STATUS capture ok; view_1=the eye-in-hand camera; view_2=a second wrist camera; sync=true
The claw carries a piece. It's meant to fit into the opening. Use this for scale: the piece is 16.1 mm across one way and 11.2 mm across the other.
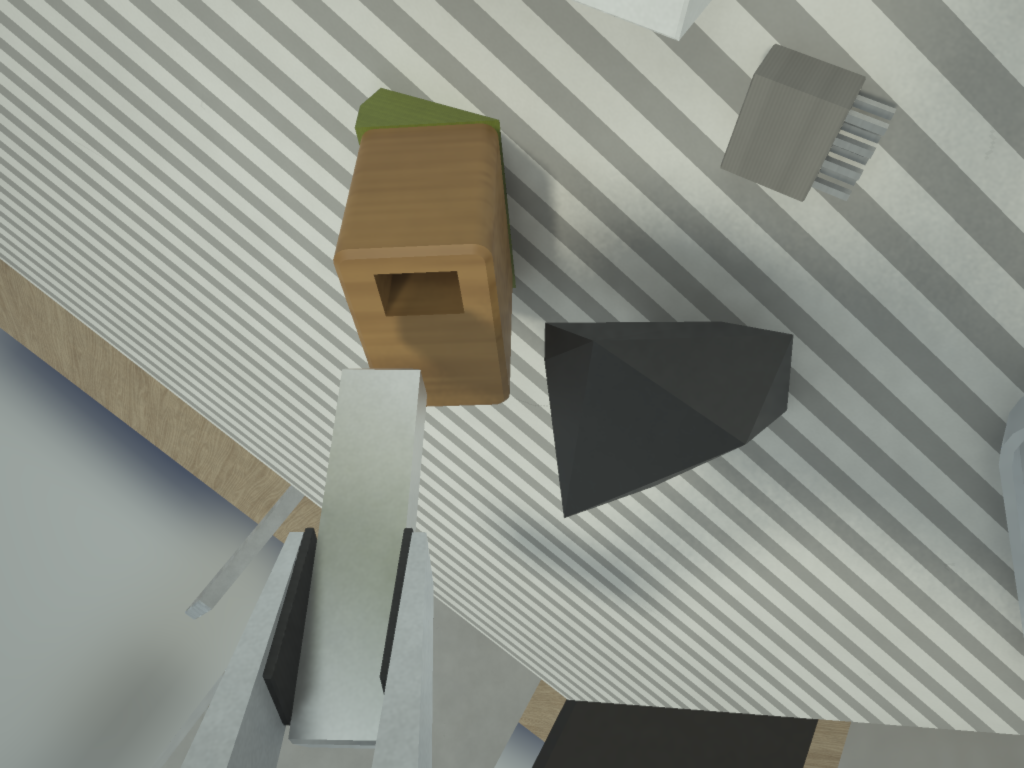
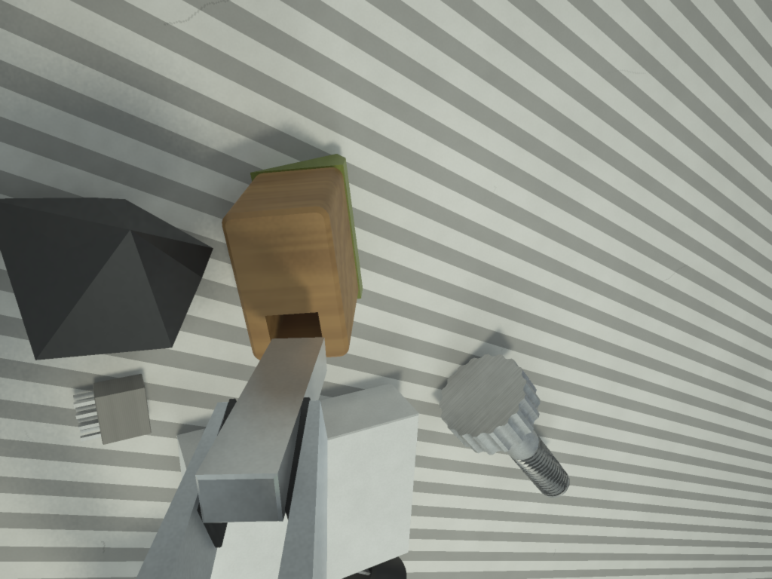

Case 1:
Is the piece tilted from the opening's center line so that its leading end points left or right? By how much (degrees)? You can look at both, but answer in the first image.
left, 2°
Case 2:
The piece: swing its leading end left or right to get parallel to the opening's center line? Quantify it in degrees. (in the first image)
right, 2°
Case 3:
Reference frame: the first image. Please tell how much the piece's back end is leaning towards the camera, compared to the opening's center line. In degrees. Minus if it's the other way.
-10
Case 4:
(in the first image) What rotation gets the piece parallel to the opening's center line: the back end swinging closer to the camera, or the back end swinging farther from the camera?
closer
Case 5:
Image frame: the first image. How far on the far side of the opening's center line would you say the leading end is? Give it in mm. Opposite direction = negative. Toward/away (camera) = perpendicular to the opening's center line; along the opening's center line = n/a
5.5
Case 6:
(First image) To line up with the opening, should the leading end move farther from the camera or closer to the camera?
closer
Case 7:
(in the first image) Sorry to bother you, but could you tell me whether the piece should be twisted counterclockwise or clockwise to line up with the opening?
Counterclockwise
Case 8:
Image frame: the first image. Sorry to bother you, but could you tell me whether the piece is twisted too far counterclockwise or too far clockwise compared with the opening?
Clockwise
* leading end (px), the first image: (386, 379)
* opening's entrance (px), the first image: (420, 294)
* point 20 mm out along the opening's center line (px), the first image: (411, 363)
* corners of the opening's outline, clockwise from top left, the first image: (373, 274), (457, 270), (464, 313), (385, 316)
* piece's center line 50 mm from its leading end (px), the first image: (358, 623)
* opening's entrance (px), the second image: (294, 330)
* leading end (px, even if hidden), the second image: (300, 353)
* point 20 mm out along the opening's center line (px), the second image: (283, 364)
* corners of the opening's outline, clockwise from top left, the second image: (264, 315), (318, 312), (323, 345), (272, 348)
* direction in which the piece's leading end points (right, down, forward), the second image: [0.02, -0.30, 0.95]
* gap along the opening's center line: 20.9 mm
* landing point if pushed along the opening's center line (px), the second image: (310, 319)
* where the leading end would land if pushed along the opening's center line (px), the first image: (396, 307)
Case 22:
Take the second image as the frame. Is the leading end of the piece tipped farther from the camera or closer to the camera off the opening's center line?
farther
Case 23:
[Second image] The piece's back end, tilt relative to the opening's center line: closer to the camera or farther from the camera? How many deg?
closer, 10°
